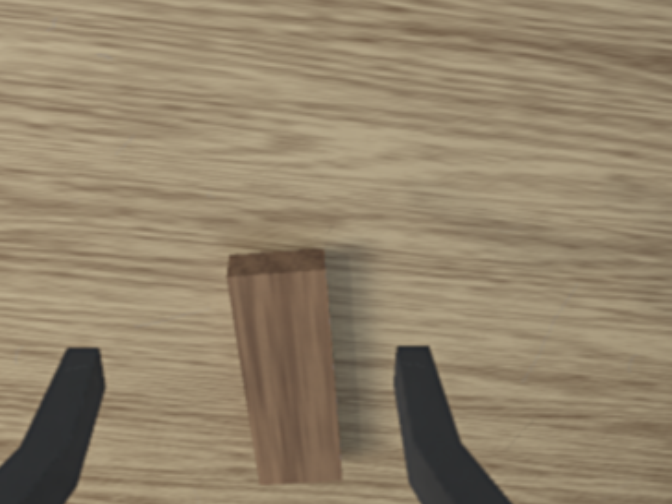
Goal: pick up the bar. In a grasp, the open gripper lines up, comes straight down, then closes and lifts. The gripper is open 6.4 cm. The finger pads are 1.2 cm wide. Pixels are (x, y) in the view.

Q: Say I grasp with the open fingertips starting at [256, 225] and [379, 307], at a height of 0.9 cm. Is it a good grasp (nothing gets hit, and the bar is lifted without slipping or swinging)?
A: No
